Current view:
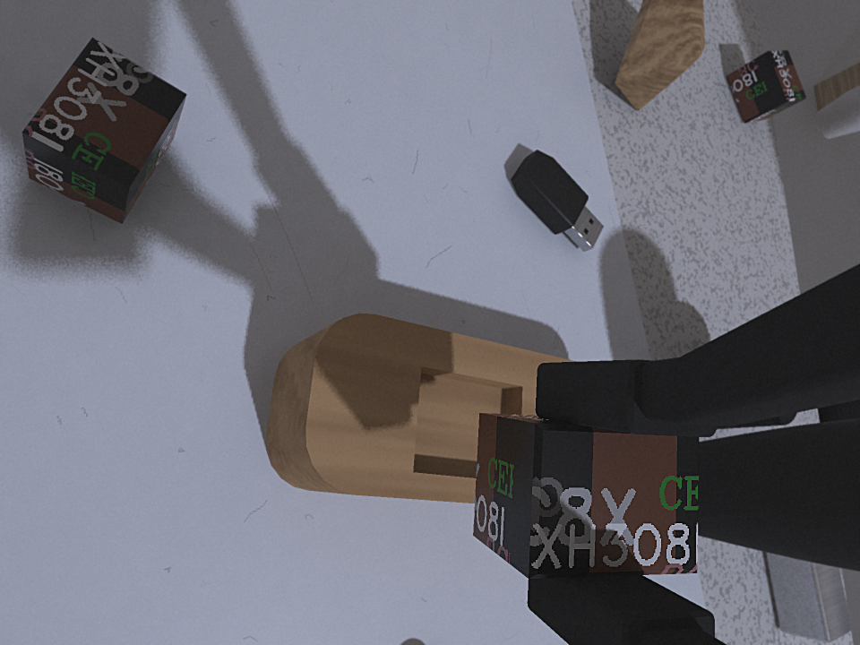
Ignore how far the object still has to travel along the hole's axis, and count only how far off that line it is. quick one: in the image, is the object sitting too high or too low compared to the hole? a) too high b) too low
b
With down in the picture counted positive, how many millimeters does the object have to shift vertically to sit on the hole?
-10.0 mm
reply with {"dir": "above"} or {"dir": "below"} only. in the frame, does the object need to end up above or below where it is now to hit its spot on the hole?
{"dir": "above"}
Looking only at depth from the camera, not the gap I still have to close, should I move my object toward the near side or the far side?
Toward the far side.
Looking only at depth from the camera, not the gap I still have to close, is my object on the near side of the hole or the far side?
It's on the near side.
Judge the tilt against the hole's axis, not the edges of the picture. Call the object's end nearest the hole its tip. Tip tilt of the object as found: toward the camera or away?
As found, the tip is tilted 15° away from the camera.
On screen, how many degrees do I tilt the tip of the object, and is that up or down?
8°, down
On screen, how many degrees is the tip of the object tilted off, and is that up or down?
8°, up
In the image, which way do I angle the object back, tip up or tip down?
Tip down
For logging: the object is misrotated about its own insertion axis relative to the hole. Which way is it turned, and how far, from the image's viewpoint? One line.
counterclockwise 5 degrees
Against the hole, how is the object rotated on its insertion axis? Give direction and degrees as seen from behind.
Anticlockwise 5°
